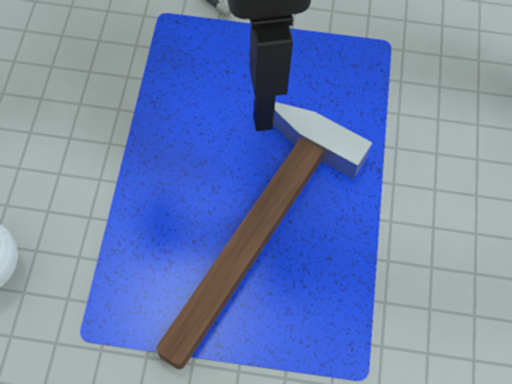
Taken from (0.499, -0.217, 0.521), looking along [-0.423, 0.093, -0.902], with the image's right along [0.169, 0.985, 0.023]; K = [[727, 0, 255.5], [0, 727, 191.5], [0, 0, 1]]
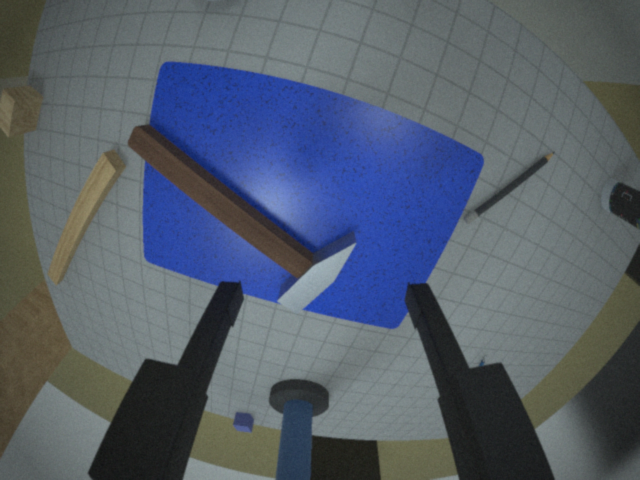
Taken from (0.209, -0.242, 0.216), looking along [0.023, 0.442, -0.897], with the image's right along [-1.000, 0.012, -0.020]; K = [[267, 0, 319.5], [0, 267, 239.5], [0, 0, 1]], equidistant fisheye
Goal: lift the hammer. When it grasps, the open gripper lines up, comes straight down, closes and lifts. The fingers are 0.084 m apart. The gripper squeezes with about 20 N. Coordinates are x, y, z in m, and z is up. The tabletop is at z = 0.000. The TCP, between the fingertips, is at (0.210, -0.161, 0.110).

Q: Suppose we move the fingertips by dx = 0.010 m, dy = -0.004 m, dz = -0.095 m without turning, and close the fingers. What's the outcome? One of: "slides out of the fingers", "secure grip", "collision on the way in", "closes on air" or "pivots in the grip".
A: collision on the way in

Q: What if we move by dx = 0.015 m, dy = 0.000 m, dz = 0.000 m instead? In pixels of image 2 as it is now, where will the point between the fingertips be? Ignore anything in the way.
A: (294, 292)

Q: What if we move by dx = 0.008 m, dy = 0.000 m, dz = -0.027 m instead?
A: (311, 263)

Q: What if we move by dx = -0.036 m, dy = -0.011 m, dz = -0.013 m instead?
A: (393, 259)

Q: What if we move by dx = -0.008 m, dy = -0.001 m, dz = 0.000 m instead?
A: (339, 290)

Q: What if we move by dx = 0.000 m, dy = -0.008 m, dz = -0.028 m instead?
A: (324, 251)

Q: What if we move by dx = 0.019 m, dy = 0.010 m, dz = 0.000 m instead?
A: (288, 307)

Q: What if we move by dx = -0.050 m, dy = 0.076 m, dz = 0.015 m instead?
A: (400, 393)

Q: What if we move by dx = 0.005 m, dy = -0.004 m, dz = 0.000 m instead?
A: (314, 285)
